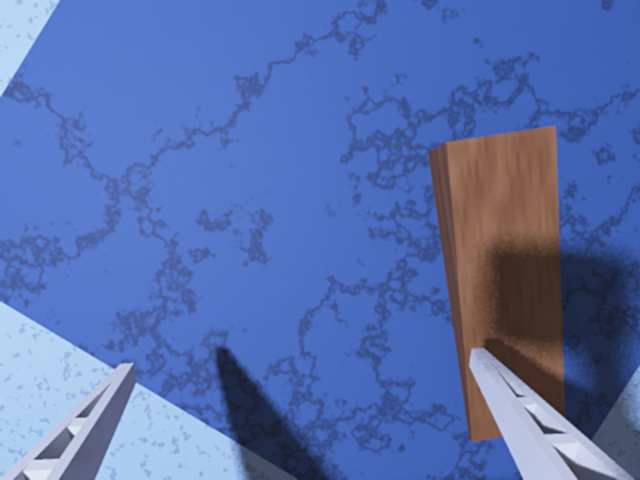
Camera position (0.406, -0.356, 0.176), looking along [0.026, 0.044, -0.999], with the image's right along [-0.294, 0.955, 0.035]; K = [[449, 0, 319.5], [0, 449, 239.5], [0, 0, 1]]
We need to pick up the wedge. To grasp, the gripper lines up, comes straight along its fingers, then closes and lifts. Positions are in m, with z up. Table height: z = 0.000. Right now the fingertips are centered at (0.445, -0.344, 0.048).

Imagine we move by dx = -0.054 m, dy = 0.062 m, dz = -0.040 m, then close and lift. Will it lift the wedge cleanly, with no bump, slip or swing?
Yes.

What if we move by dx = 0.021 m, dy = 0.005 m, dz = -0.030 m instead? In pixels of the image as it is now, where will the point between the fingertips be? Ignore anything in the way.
(299, 398)

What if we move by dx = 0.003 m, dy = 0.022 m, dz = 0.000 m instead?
(374, 395)

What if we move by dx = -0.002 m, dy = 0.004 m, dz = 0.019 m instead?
(324, 385)

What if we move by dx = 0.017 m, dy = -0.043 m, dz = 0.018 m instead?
(117, 402)
